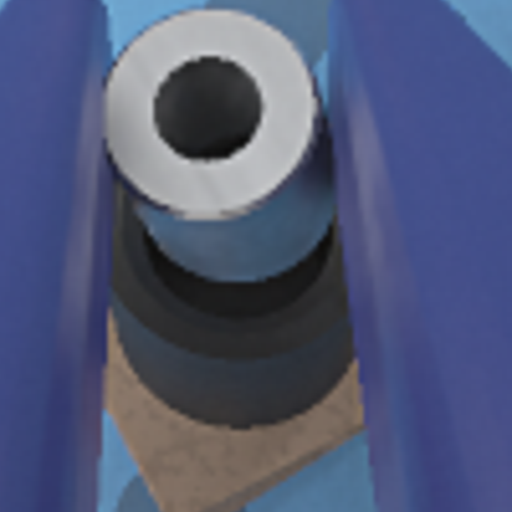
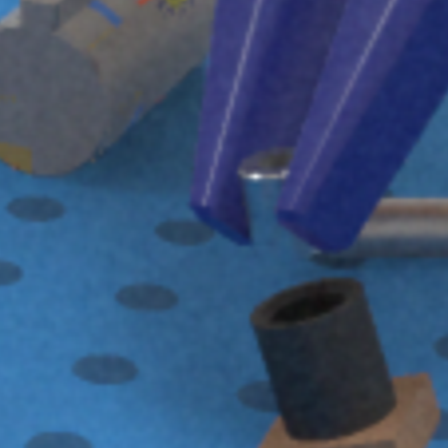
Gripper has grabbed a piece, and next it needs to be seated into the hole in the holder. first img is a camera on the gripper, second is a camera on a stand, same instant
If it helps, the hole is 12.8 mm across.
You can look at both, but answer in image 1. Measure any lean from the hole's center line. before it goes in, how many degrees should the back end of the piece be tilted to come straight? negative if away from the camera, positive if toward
-3°
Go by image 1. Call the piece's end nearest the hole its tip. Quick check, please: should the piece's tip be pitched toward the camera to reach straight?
Yes
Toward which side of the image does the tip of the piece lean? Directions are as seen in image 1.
Right
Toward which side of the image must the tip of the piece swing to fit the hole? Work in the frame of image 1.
Left
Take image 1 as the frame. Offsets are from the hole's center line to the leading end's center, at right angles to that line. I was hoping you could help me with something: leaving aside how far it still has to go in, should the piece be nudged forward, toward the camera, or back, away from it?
back
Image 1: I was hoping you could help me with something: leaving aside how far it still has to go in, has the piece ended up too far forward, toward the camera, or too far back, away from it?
forward
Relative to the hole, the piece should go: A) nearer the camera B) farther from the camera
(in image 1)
B
